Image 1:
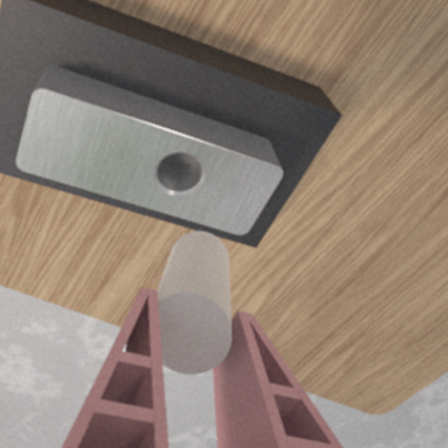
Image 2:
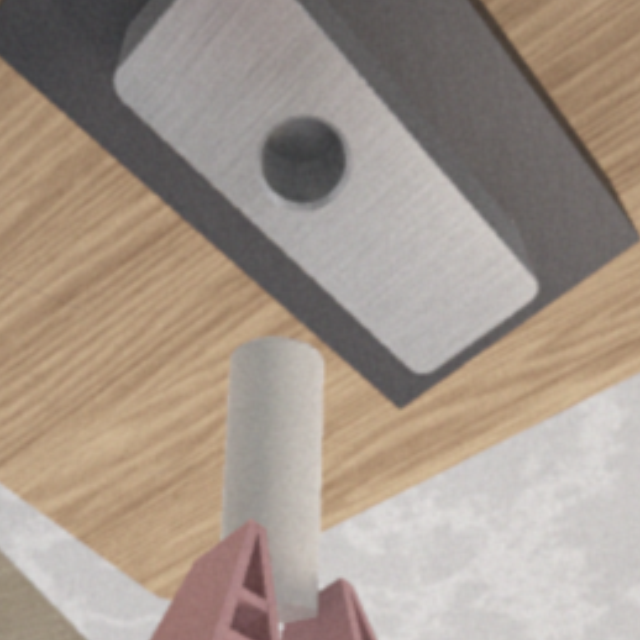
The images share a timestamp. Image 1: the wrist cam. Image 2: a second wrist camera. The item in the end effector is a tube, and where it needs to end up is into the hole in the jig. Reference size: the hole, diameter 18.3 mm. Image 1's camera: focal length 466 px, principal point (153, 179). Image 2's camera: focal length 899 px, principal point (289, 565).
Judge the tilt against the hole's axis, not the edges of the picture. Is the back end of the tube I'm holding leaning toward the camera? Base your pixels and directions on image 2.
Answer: No.
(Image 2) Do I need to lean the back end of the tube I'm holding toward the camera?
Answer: Yes.
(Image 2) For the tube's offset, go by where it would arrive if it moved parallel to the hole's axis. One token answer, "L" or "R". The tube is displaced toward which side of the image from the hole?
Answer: L
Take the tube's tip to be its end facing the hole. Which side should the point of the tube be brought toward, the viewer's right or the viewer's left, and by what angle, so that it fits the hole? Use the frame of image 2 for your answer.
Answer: The viewer's left, 4°
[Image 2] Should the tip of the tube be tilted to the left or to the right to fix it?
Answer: The tip should be tilted to the left.
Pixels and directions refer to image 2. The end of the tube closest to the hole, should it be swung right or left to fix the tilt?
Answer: It should be swung left.
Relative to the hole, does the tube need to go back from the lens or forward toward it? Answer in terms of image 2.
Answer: Forward toward the lens, 6 mm.
